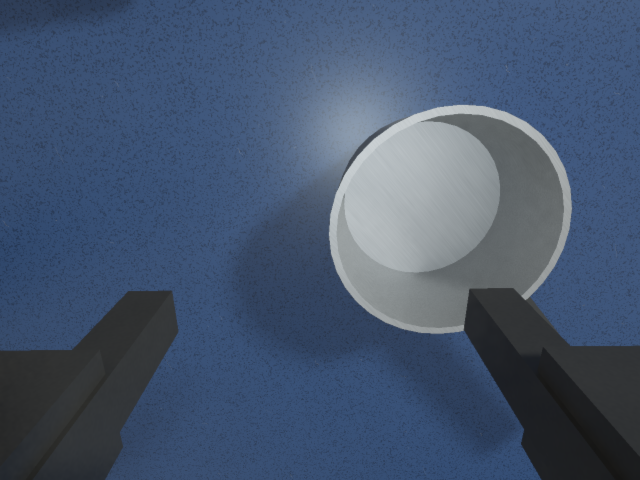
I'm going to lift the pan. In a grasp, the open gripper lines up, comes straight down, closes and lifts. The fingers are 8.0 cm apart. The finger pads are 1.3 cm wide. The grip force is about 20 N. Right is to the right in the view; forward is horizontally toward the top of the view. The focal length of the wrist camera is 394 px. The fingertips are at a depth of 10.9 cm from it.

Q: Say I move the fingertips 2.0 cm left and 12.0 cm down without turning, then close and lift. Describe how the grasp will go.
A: It's held firmly, and lifts cleanly.

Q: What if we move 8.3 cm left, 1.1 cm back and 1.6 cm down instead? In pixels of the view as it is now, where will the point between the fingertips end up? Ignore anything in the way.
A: (66, 312)

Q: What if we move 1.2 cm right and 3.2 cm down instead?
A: (353, 261)
